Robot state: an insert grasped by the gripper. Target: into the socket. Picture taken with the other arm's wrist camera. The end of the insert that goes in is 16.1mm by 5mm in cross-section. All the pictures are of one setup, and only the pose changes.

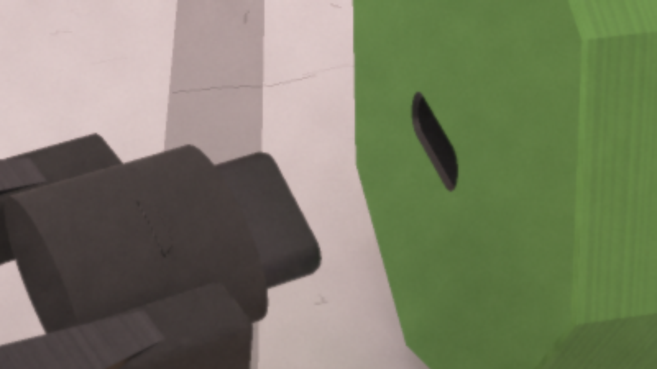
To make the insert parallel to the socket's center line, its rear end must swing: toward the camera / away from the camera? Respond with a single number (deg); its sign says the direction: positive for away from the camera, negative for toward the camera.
11

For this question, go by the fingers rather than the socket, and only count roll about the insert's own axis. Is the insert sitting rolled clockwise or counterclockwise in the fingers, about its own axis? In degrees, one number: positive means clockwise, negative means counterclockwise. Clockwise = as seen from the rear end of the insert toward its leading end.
23

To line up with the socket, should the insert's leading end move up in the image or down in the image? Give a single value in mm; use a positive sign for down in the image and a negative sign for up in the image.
-6.3
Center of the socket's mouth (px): x=434, y=140
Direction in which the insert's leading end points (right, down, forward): [0.89, -0.32, 0.34]

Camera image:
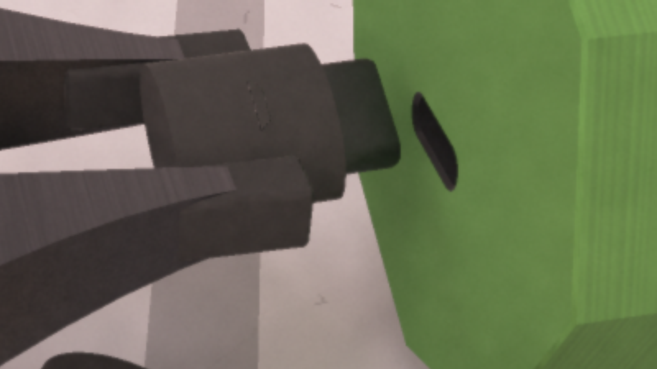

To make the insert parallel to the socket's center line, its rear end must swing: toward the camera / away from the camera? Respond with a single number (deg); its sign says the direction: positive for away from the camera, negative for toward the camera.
2

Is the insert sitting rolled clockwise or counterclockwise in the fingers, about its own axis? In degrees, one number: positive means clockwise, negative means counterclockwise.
25

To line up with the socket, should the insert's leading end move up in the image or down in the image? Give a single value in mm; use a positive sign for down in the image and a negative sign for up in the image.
4.5
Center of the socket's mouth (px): x=434, y=140
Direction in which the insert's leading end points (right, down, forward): [0.96, -0.18, 0.21]

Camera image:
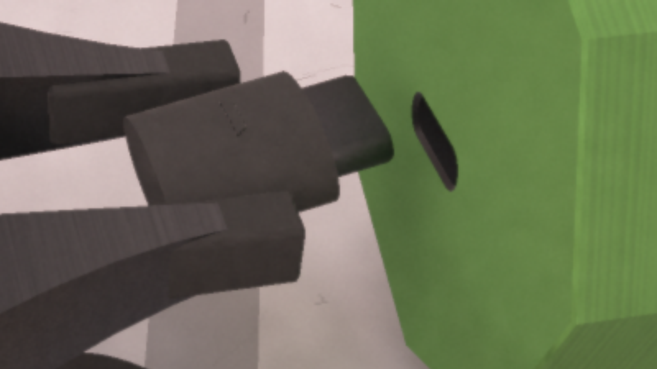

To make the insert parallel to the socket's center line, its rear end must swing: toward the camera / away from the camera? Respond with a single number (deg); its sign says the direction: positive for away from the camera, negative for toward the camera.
-2

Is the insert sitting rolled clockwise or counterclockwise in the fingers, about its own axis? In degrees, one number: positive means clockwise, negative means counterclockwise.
0

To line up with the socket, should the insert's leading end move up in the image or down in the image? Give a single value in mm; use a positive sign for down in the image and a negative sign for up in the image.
4.0
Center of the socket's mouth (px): x=434, y=140
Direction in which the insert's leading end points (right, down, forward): [0.95, -0.30, 0.12]

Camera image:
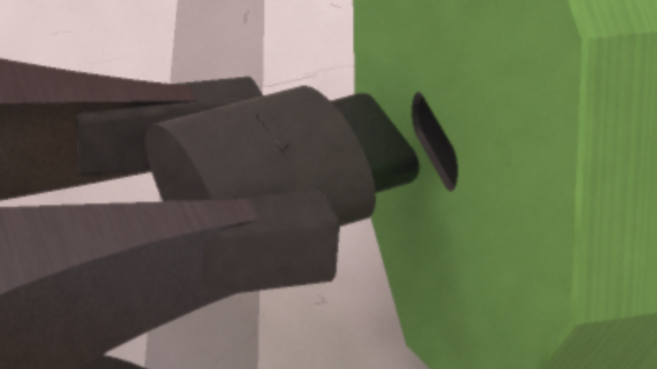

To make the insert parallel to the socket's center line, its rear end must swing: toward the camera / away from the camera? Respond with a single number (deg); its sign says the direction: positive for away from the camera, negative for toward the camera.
11

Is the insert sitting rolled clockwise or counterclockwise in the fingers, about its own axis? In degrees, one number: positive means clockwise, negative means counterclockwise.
16

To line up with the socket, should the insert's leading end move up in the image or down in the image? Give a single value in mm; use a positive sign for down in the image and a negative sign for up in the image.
1.3
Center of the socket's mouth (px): x=434, y=140
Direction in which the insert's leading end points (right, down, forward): [0.89, -0.30, 0.33]
